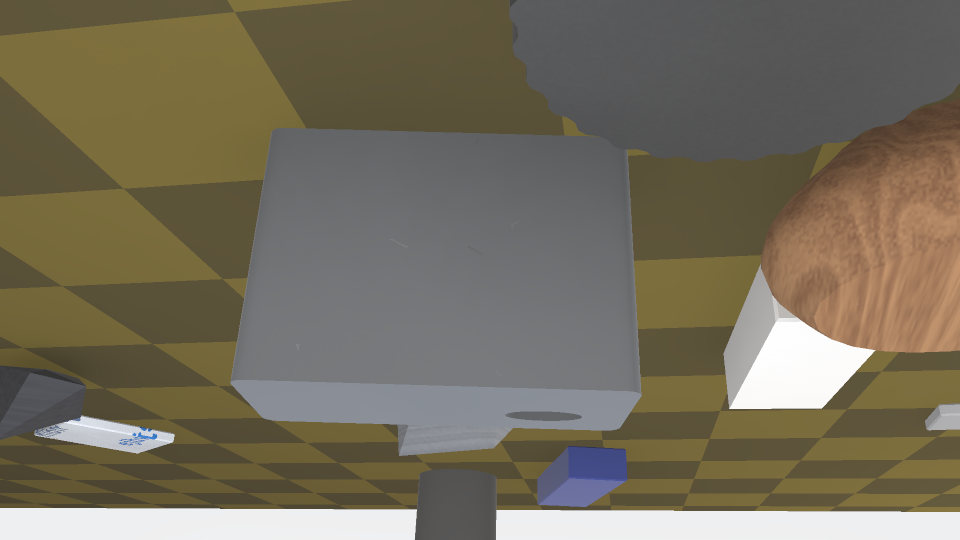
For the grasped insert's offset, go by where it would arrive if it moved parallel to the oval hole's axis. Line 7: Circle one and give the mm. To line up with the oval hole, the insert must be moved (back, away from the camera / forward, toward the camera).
Back, away from the camera, 2.3 mm
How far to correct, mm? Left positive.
-14.4 mm
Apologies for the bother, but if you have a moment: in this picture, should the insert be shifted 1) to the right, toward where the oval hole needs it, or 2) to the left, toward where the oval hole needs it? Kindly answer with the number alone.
1
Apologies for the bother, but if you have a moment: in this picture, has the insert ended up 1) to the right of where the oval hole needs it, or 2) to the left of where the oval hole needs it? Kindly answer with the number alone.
2
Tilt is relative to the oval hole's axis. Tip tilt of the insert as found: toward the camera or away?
As found, the tip is tilted 14° away from the camera.
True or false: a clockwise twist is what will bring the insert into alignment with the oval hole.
False
